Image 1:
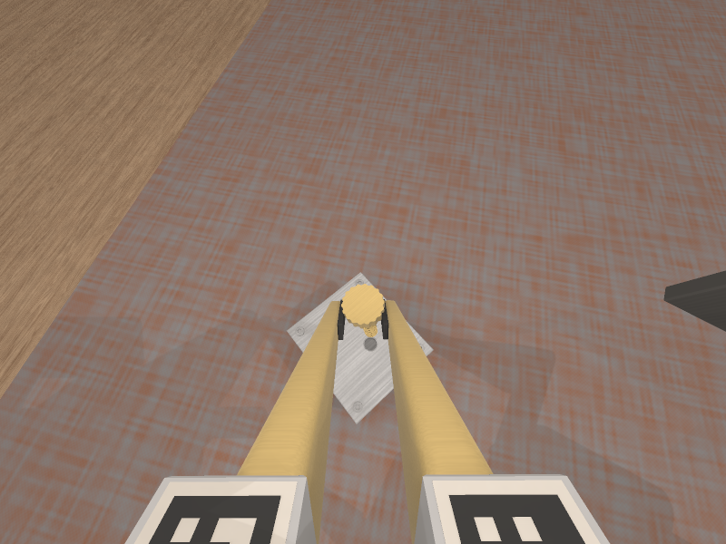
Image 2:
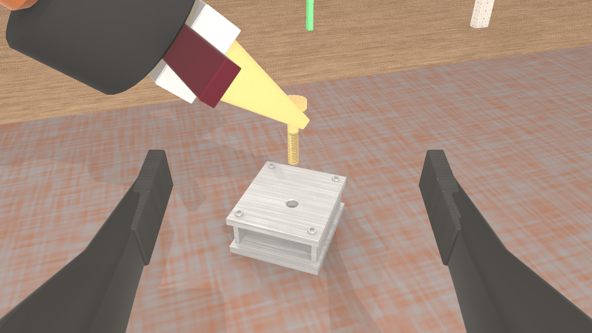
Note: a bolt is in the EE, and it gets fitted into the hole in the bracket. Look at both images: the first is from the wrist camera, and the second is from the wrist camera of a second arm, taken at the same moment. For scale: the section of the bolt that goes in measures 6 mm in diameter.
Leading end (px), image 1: [370, 331]
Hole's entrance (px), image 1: [370, 343]
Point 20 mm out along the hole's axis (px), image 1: [371, 337]
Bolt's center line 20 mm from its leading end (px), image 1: [367, 317]
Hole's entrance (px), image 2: [292, 203]
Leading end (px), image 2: [293, 162]
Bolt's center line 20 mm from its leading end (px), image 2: [293, 128]
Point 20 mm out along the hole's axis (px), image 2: [291, 175]
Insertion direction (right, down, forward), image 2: [0.00, 0.82, 0.58]
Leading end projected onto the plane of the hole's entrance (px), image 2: [293, 202]
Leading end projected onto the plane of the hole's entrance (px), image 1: [369, 341]
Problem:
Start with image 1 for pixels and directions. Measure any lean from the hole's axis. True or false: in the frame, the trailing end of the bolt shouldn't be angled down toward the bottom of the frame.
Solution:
False
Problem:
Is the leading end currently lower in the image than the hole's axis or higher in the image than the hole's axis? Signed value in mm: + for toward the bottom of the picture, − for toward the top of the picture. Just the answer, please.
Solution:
-1
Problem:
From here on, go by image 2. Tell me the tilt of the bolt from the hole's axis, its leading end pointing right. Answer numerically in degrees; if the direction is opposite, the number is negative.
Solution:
0
